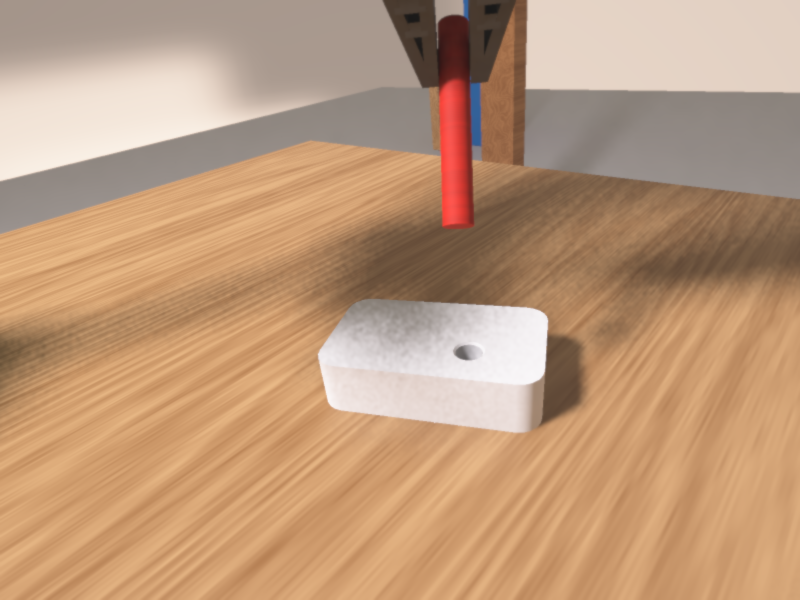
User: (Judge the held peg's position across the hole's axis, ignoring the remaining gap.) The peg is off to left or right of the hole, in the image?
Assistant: Left
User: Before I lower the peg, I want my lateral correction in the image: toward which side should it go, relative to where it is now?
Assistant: The right.
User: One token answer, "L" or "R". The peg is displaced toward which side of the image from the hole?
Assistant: L
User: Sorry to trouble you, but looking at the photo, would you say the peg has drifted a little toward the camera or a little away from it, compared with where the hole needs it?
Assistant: toward
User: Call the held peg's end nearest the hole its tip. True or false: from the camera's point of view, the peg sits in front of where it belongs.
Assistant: True
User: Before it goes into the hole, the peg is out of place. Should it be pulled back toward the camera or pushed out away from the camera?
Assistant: Pushed out
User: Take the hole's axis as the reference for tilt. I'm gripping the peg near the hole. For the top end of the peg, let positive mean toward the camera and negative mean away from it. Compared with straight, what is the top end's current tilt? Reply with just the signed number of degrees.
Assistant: -32
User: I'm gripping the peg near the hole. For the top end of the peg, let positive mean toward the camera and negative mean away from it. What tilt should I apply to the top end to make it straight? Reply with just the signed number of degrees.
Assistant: 32
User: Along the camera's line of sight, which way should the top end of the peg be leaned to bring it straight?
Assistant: Toward the camera
